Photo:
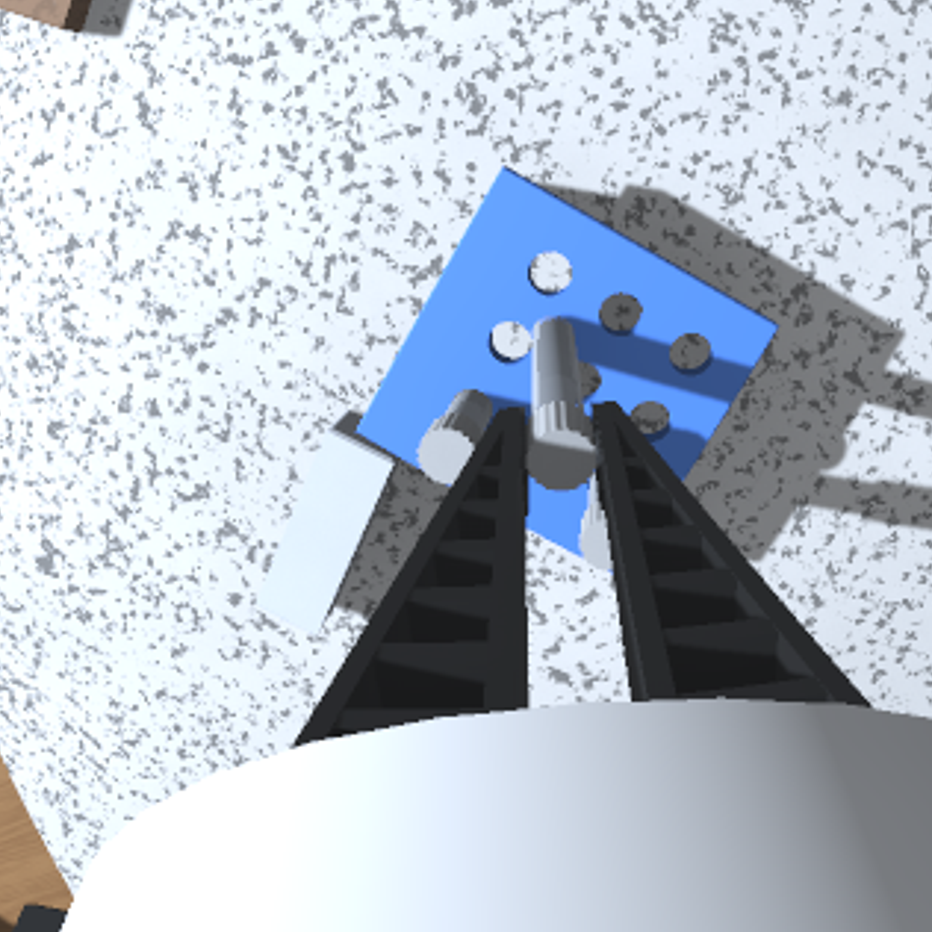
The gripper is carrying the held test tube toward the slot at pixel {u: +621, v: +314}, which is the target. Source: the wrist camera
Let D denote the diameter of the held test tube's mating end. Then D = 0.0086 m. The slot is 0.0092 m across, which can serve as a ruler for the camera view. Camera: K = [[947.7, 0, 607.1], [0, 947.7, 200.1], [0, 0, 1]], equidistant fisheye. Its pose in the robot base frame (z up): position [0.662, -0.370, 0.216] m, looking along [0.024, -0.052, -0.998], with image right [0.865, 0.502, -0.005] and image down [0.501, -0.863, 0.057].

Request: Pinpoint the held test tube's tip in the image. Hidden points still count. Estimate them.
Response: (552, 333)
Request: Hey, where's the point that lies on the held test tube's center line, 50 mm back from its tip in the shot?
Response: (560, 443)
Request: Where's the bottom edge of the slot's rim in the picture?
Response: (621, 336)
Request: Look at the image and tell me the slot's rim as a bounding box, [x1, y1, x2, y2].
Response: [598, 292, 643, 336]
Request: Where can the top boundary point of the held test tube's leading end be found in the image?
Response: (552, 315)
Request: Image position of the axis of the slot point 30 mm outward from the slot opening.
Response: (622, 345)
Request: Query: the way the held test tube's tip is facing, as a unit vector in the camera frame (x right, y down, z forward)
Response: [-0.08, -0.21, 0.97]
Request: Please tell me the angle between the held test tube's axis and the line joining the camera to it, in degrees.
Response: 20.3°
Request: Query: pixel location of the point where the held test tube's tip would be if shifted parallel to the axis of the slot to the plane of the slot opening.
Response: (553, 332)
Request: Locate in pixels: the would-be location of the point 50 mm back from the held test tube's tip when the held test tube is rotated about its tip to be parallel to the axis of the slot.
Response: (532, 396)
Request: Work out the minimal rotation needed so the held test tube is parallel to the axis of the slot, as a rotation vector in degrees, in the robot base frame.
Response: [-5, -9, 0]
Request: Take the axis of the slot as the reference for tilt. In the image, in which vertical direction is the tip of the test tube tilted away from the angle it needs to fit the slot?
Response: Up
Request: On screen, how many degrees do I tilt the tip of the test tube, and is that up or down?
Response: 9.0°, down
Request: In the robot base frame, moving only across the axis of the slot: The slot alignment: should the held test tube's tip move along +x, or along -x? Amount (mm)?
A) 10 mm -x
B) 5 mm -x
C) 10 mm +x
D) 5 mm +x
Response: C
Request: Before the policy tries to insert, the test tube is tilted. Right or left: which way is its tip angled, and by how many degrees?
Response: Left, 4.7 degrees
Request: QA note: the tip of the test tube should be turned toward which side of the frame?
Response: Right
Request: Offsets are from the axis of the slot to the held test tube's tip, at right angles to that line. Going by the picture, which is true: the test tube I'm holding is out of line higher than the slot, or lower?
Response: lower
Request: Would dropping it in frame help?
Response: No
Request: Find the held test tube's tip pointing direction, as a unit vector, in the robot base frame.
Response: [-0.15, 0.09, -0.98]
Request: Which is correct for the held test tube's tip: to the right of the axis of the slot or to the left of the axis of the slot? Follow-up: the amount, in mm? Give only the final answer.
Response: Left, 14 mm
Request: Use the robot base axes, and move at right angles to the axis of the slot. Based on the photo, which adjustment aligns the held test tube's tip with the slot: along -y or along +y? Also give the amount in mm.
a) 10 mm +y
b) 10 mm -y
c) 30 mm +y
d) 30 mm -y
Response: a
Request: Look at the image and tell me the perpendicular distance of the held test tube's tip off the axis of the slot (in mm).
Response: 14 mm
